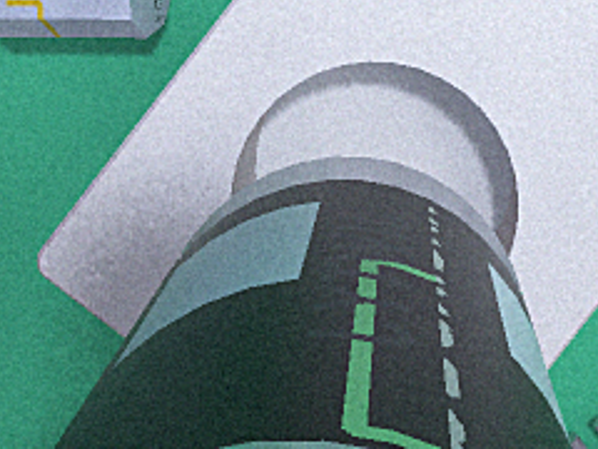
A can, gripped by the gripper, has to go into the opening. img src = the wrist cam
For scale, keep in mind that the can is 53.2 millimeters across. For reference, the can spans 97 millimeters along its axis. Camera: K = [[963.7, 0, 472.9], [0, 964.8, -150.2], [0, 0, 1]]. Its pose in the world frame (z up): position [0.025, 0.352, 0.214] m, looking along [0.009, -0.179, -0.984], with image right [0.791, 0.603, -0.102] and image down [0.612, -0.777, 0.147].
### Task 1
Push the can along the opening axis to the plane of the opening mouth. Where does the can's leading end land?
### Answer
(374, 221)
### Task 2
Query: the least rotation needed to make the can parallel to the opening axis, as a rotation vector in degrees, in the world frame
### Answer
[6, 0, 0]
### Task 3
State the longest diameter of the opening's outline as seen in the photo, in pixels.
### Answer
288
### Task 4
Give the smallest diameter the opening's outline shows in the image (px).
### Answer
284
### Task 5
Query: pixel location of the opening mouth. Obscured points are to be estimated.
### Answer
(374, 205)
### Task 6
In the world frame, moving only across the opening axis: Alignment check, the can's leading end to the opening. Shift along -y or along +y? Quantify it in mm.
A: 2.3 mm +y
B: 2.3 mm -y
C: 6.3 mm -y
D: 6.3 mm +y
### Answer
A
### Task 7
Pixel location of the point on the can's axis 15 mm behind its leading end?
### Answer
(336, 390)
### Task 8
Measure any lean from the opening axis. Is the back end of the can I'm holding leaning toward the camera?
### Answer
Yes.
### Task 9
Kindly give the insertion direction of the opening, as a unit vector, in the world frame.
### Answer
[0.00, -0.17, -0.99]
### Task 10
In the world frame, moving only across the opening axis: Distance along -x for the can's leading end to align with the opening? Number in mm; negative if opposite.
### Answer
1.8
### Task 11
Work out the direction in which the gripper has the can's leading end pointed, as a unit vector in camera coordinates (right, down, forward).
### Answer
[-0.07, 0.07, 0.99]
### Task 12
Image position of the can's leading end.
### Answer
(343, 339)
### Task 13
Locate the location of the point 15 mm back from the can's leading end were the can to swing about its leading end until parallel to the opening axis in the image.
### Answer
(328, 400)
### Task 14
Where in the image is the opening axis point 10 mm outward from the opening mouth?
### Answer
(368, 226)
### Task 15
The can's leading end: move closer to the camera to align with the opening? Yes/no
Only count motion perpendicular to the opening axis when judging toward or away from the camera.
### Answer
Yes
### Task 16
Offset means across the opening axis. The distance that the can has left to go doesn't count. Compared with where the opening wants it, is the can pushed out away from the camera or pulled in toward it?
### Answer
Pushed out
